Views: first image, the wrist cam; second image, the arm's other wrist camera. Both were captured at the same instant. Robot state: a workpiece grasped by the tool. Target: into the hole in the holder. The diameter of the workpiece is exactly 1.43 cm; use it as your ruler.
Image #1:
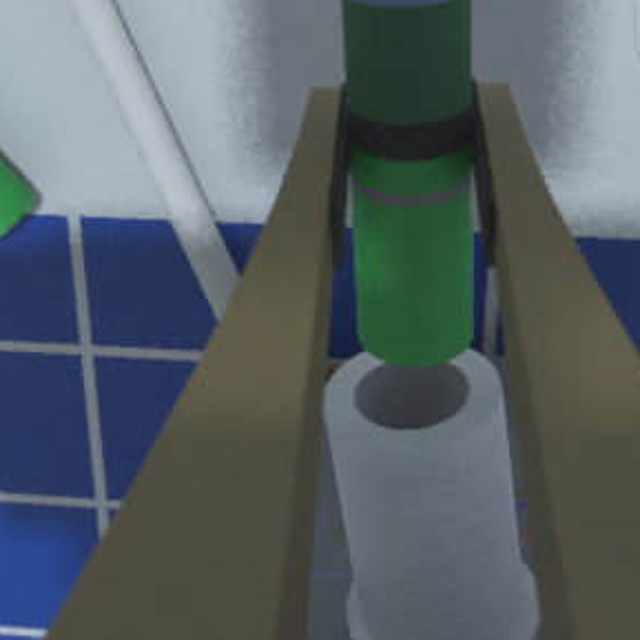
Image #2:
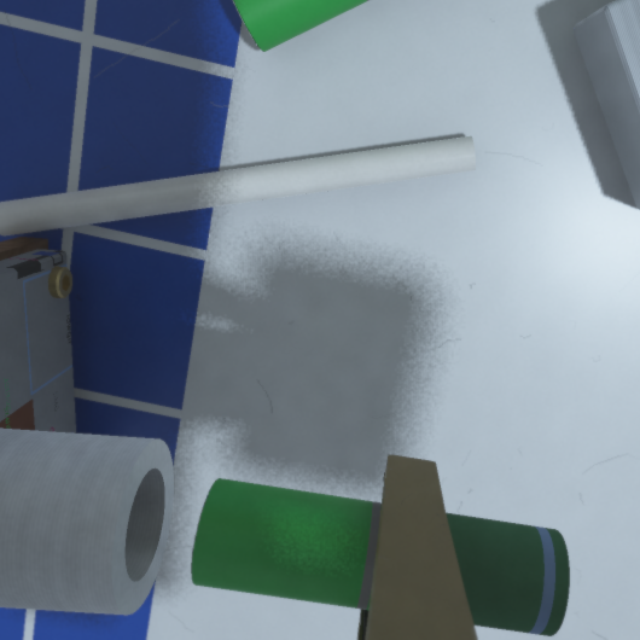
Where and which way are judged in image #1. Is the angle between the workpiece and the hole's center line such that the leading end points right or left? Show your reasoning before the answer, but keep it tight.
Leading end at (415, 334)
30 mm back along its center line: (409, 118)
If it were straight, that would be at (384, 119)
The difference has a component of 24.3 px right
At about 8.67 px/mm, that's 24.3 / 8.67 = 2.8 mm
Its tail end leans asin(2.8 / 30) = 5° that way, so its leading end points left
Final answer: Left
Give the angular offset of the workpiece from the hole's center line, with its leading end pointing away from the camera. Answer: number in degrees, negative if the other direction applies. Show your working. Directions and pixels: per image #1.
If it were straight, the workpiece would be seen about 55° from end-on
It's seen about 55° from end-on
Its tail end leans 55 - 55 = 0°
Final answer: 0
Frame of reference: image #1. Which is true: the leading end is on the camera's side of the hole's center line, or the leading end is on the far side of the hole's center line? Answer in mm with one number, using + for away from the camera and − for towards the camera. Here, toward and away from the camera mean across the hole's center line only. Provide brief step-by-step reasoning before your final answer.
Image #1: leading end at (415, 334), hole at (411, 391)
Image #2: leading end at (205, 529), hole at (146, 523)
Let g be the gap along the axis, d the offset away from image #1's camera, and s the offset to the right in image #1
s ≈ 1.5 mm
In image #1 it looks 6.8 mm out along the axis: 0.8 g + 0.61 d = 6.8
In image #2 it looks 0.3 mm across the axis (down is positive): -0.63 d + 0.78 s = 0.3
Solving: g = 7.4 mm, d = 1.4 mm
Final answer: 1.4
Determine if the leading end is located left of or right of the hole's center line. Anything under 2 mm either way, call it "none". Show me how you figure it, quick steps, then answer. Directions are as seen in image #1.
Leading end at (415, 334), hole at (411, 391)
Gap along the axis ≈ 7.6 mm
Pushed straight in, it lands at (422, 384)
Its miss has a component of 11.7 px right
Scale that way ≈ 7.86 px/mm
Offset = 11.7 / 7.86 = 1.5 mm
Final answer: none
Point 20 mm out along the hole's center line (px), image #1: (391, 257)
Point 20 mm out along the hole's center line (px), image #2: (293, 532)
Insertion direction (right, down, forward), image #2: [-1.00, -0.07, -0.03]
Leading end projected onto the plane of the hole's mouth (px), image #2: (150, 526)
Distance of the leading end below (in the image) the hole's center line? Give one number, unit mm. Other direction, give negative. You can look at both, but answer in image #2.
0.3
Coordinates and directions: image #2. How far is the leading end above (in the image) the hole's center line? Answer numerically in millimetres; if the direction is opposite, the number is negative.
-0.3
